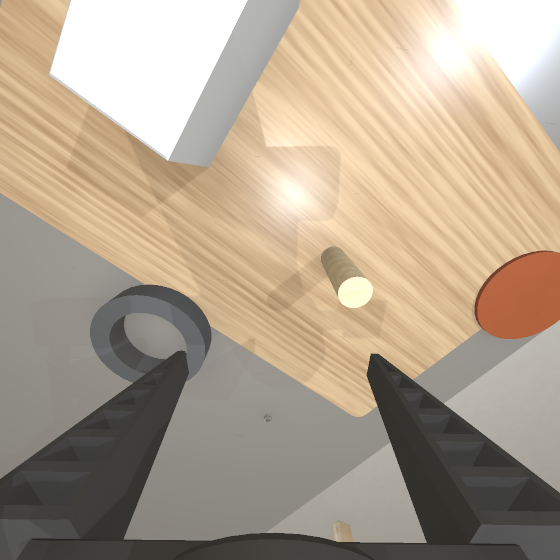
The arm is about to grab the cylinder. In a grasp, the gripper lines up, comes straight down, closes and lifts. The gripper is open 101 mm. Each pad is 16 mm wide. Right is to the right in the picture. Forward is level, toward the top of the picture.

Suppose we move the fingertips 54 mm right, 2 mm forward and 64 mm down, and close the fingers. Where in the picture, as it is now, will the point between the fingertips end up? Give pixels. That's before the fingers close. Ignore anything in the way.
[347, 304]

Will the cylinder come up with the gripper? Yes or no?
No
